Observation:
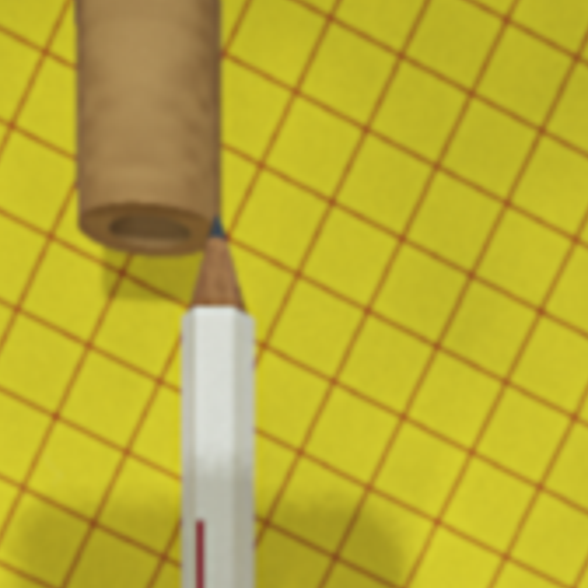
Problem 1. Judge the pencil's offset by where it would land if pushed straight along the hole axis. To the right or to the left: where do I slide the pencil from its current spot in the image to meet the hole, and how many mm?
To the left, 7.2 mm
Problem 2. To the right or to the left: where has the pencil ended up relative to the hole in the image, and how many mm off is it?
To the right, 7.2 mm
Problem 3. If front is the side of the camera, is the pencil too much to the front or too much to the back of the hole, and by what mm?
Too much to the front, 5.7 mm.
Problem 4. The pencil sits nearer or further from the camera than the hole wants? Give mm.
Nearer, 5.7 mm.
